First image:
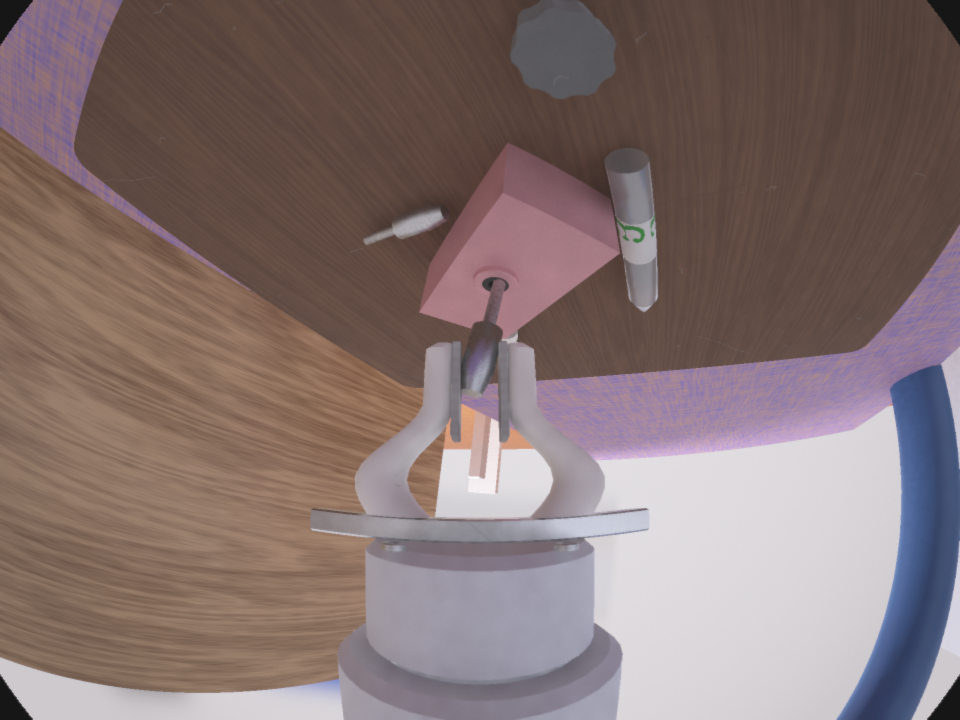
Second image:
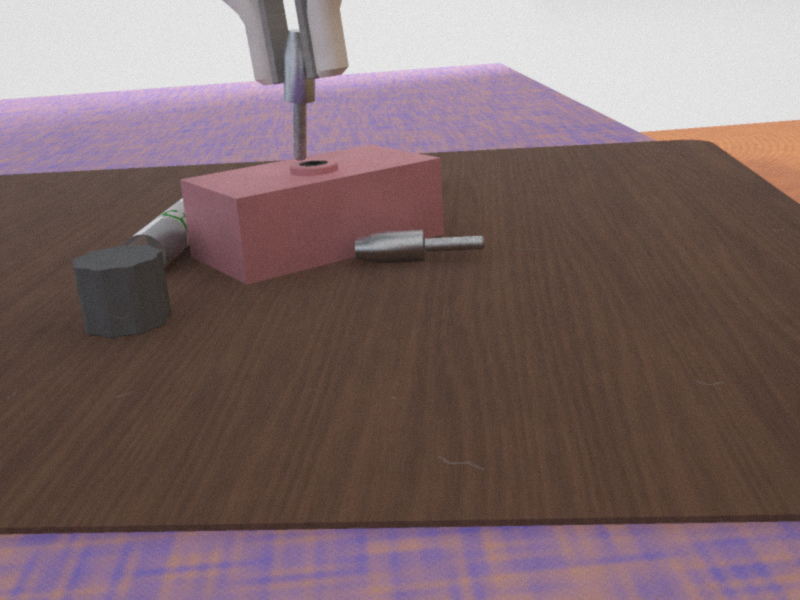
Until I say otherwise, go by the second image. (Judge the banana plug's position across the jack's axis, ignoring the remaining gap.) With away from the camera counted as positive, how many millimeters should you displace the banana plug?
3 mm

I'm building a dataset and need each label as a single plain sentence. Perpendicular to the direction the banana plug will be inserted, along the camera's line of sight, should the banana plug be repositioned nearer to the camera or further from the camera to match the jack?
It should be repositioned further from the camera.

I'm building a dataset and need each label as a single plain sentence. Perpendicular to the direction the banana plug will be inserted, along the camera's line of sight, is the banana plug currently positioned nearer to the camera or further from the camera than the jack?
It is positioned nearer to the camera.

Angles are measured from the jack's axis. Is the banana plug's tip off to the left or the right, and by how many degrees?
The left, 5°

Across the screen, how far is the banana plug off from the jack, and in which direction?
4 mm to the left

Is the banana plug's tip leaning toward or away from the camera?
It's leaning away from the camera.

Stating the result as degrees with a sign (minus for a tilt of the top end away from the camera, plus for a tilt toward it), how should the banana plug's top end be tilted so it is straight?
-5°
